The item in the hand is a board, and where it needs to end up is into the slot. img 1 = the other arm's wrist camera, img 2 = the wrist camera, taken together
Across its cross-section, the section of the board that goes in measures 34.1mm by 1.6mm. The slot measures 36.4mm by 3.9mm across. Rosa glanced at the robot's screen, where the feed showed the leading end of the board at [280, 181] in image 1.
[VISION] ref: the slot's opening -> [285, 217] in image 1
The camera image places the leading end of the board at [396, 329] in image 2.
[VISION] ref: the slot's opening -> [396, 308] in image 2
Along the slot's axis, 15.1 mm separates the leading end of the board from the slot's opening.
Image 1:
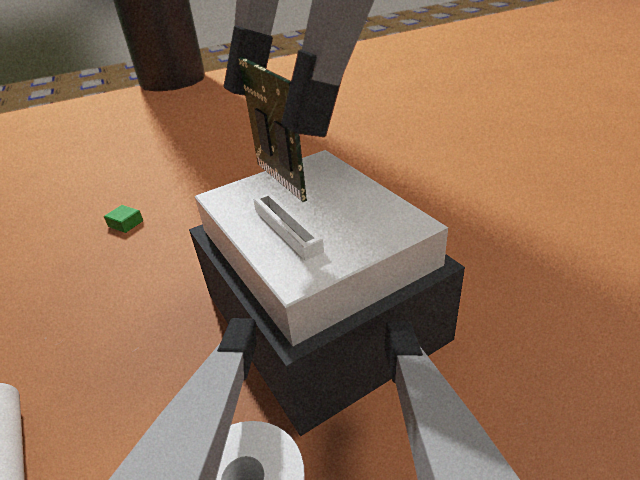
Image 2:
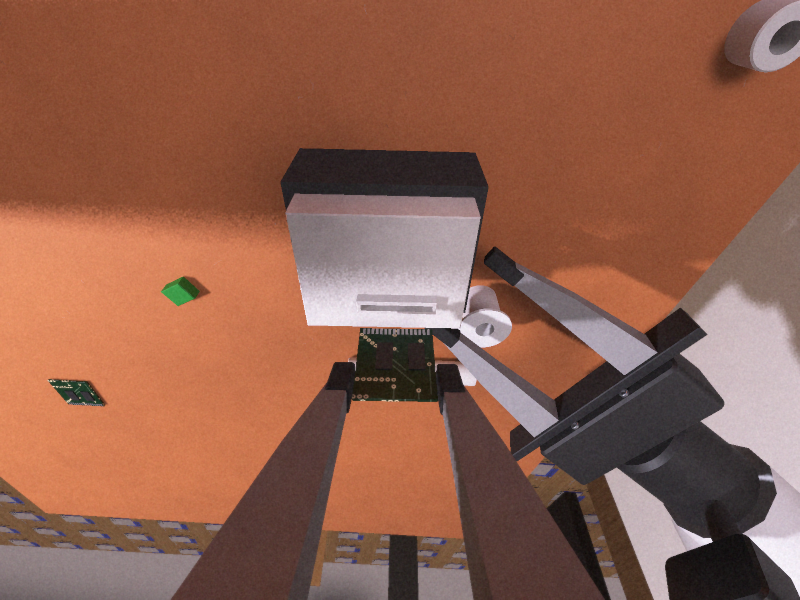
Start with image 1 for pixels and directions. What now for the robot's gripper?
It's lined up and straight, so slide it straight in.
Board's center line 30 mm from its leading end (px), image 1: [268, 98]
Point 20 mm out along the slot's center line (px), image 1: [278, 169]
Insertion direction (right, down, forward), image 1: [0.07, 0.79, 0.61]
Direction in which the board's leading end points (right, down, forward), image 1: [0.07, 0.79, 0.61]
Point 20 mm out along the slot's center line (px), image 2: [396, 337]
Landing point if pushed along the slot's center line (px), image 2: [396, 308]
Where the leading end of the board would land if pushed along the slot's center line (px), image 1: [286, 216]

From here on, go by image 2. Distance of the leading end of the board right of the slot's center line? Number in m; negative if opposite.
0.0000
